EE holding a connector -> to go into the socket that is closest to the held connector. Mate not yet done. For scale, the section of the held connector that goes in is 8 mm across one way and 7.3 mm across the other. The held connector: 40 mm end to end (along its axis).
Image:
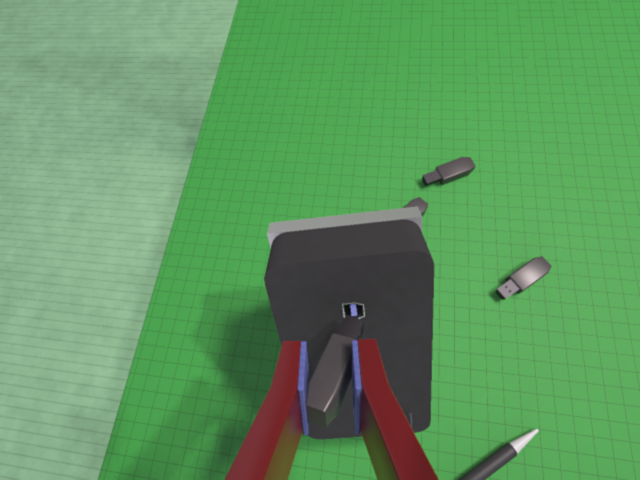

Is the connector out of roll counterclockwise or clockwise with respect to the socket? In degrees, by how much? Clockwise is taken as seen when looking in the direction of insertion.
5 degrees clockwise
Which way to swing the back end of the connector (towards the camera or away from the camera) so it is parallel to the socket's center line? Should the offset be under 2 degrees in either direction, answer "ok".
ok
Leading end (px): [354, 323]
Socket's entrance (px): [353, 311]
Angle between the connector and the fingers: 21 degrees
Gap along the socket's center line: 6 mm
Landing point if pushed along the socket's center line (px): [353, 312]
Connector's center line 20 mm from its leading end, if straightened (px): [358, 365]
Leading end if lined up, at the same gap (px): [354, 322]
